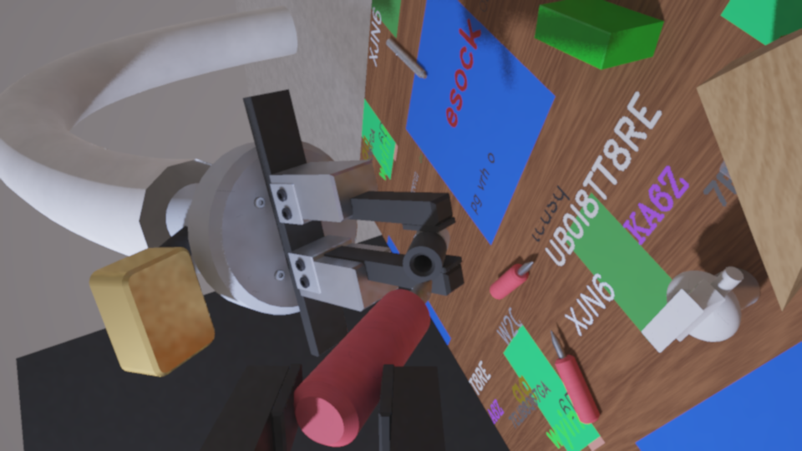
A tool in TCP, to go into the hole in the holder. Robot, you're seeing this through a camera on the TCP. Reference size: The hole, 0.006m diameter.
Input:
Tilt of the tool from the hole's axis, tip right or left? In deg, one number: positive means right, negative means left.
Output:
10.0
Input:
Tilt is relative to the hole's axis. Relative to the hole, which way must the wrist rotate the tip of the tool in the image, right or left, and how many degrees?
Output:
Left, 10.0 degrees
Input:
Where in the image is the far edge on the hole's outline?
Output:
(419, 273)
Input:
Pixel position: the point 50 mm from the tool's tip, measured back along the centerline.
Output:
(355, 375)
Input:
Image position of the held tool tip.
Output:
(431, 281)
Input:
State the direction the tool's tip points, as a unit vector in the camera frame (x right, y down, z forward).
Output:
[0.37, -0.29, 0.88]
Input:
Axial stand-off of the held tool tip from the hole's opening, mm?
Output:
11.0 mm
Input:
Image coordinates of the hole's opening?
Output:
(422, 264)
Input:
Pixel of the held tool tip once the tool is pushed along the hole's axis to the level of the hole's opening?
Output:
(435, 266)
